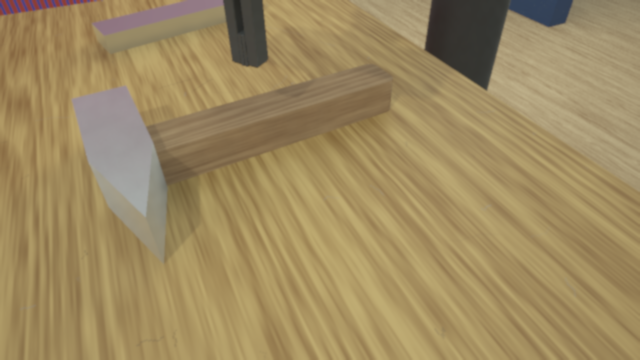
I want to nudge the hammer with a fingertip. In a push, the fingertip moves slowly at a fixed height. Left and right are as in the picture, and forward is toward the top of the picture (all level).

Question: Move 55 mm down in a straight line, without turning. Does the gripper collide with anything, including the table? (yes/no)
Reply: yes
